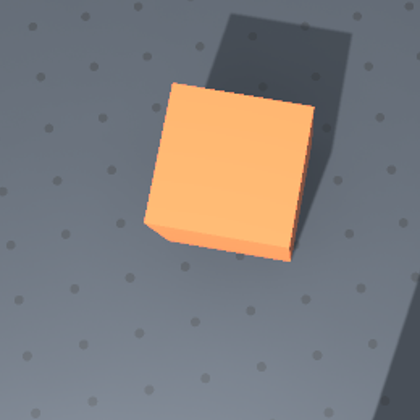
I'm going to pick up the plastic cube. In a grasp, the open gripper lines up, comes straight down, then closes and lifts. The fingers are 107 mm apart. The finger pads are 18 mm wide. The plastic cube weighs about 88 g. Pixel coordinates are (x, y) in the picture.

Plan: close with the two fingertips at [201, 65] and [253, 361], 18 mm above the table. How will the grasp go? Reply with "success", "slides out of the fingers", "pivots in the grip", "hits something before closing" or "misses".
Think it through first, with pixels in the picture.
Way in: clear.
The fingers overlap it by 28 mm from their tips.
Width at the pads: 50 mm
Once gripped, the pads press on it about 10° from head-on.
Weight: about 88 g
Center of mass: [236, 178], 6 mm horizontally from the middle of where it's gripped
The pads can hold that.
Answer: success
